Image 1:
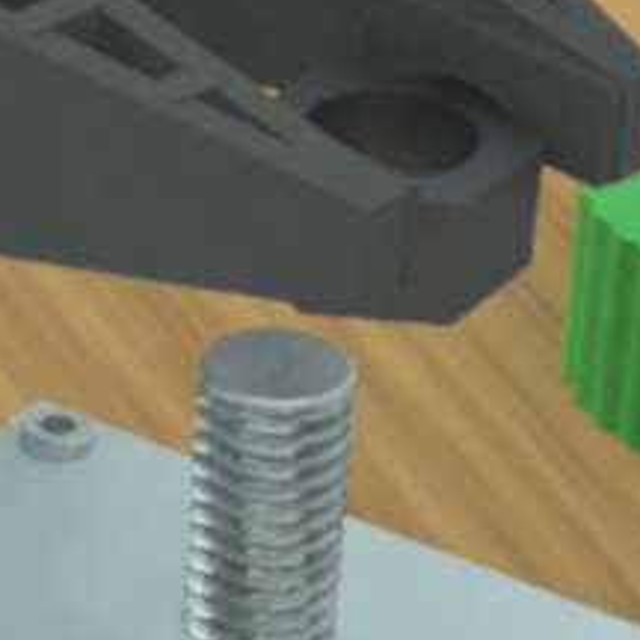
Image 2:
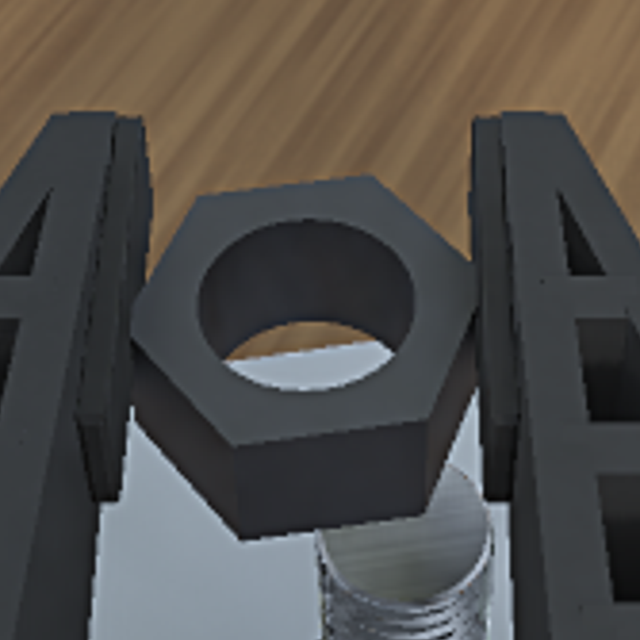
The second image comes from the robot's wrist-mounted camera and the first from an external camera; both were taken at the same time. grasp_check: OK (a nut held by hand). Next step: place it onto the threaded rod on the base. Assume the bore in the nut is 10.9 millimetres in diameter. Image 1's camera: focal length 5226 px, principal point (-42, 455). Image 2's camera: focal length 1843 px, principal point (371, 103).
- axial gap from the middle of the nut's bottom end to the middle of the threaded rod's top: 7.0 mm
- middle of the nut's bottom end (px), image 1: (378, 256)
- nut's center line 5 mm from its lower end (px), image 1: (385, 184)
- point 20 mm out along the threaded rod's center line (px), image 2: (404, 300)
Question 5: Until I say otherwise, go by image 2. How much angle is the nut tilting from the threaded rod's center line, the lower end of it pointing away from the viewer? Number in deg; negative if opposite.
-2
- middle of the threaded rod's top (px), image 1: (277, 363)
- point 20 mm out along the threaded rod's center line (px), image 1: (297, 70)
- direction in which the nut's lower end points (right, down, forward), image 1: [-0.04, 0.85, 0.53]
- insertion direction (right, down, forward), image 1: [-0.03, 0.86, 0.51]
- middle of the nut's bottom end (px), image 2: (310, 402)
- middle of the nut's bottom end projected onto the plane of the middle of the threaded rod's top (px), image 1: (370, 356)
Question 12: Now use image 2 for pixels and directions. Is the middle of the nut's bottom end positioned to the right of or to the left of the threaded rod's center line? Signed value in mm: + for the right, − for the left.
-4.8
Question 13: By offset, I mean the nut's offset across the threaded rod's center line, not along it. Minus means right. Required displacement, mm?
-4.8 mm
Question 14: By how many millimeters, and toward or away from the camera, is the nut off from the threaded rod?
3.4 mm away from the camera.
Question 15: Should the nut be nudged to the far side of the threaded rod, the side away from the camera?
No
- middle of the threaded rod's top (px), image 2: (405, 525)
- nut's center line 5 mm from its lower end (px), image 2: (308, 344)
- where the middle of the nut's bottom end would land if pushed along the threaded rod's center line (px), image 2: (315, 474)
